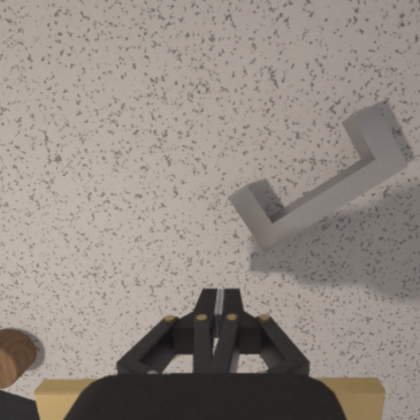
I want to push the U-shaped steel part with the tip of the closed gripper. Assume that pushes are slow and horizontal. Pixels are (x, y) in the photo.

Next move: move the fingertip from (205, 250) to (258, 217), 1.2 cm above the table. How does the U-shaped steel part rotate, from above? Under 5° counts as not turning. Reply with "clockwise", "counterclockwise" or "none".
none
